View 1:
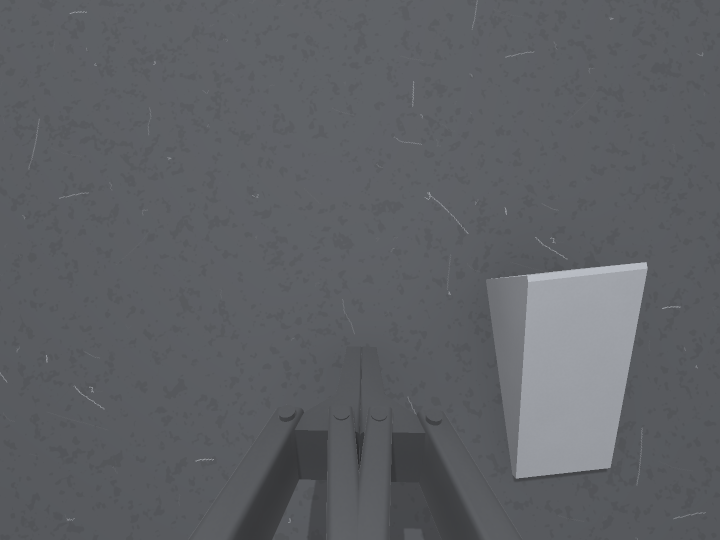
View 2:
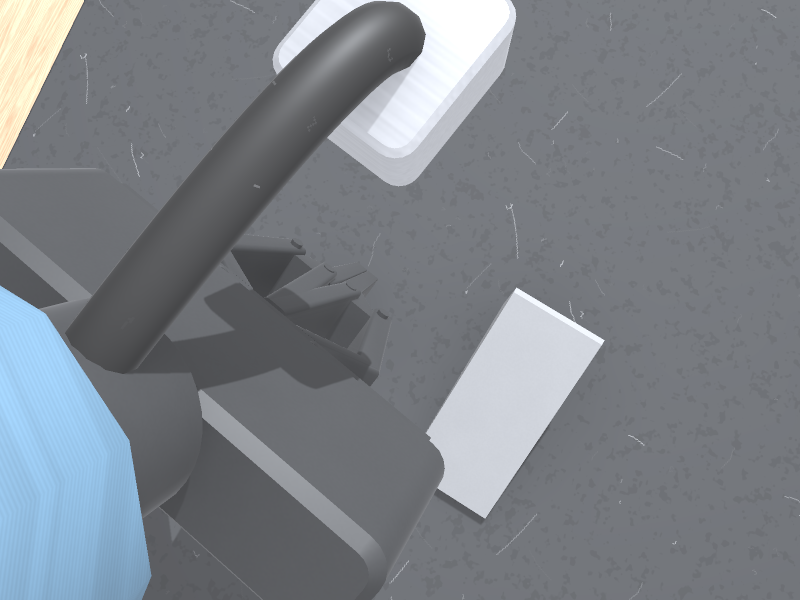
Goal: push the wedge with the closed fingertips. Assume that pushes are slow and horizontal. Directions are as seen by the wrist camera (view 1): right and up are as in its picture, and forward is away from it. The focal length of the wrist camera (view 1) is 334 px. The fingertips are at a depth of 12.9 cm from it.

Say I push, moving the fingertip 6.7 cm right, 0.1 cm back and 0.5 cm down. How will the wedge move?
It slides, and turns counterclockwise by about 20° (seen from above).

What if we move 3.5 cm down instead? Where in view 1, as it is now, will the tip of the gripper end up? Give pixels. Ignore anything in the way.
(361, 458)
